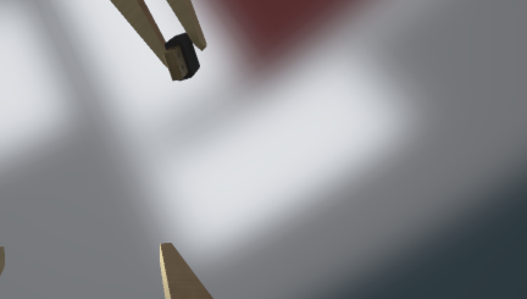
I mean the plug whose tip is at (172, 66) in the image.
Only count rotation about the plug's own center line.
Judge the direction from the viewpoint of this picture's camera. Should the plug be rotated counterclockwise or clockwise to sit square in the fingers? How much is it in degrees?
Counterclockwise, 24.5°
